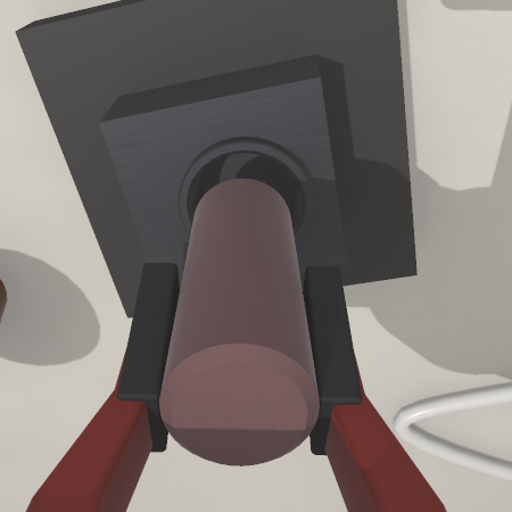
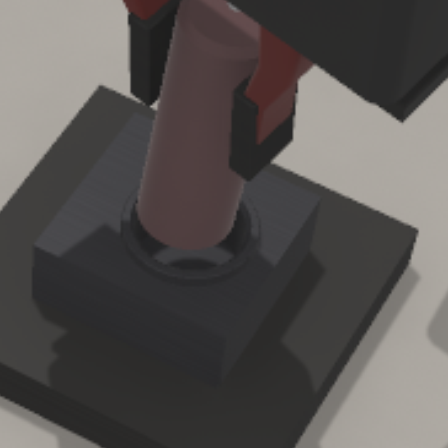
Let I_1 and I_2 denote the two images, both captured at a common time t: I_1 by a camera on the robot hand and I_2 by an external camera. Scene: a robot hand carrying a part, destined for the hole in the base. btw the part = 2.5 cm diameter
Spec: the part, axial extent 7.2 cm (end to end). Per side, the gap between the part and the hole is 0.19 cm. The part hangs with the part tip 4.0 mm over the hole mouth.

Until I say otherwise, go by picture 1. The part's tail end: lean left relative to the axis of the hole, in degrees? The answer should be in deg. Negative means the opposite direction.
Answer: -2
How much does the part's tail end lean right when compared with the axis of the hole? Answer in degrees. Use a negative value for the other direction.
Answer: 2
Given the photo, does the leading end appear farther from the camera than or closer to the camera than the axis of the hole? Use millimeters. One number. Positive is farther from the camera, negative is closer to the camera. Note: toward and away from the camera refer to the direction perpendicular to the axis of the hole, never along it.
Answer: 2
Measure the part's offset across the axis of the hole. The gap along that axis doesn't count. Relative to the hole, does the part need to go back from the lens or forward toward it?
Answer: Forward toward the lens, 2 mm.
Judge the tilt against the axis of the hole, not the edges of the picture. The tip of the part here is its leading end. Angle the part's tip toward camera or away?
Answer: toward
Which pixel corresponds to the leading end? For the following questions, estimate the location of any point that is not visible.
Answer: (242, 221)
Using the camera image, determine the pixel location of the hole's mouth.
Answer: (245, 207)
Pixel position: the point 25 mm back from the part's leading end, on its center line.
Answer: (241, 268)
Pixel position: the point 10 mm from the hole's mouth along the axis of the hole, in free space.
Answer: (244, 225)
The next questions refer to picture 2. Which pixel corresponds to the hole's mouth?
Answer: (190, 222)
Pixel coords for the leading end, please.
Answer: (184, 216)
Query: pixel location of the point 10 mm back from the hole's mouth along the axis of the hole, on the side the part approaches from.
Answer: (194, 198)
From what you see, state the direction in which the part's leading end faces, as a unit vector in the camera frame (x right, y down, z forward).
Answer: [-0.11, 0.58, 0.81]
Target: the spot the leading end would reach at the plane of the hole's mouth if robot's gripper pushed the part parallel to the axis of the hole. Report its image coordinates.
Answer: (183, 226)
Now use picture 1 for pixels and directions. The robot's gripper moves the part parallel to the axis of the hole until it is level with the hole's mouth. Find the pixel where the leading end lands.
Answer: (243, 214)
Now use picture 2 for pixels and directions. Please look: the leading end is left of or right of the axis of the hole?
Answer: left
